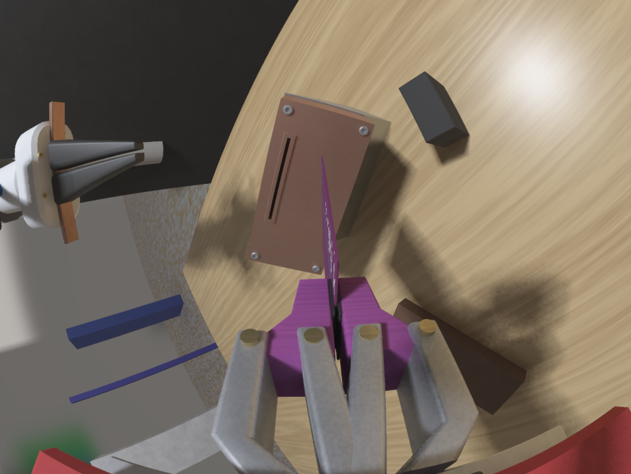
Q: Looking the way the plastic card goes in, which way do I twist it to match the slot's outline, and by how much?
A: Clockwise, 17°
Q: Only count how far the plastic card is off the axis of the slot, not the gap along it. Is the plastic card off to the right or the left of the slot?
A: It's off to the right.
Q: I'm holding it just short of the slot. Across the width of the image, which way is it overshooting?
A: To the right.
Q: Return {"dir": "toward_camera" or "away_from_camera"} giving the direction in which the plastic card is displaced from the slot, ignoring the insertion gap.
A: {"dir": "away_from_camera"}
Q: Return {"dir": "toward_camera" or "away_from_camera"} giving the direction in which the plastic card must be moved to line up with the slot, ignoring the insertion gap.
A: {"dir": "toward_camera"}
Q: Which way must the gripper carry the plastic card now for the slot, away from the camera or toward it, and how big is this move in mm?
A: Toward the camera, 3.5 mm.
